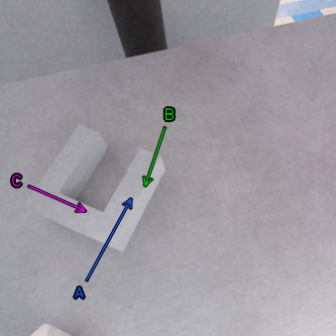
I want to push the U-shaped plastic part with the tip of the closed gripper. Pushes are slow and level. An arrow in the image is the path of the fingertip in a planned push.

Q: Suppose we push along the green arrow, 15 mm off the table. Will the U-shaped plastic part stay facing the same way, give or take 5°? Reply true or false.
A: false

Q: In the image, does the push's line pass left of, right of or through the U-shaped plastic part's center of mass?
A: Right of it

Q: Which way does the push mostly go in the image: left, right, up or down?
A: down

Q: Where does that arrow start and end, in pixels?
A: From (164, 127) to (145, 185)
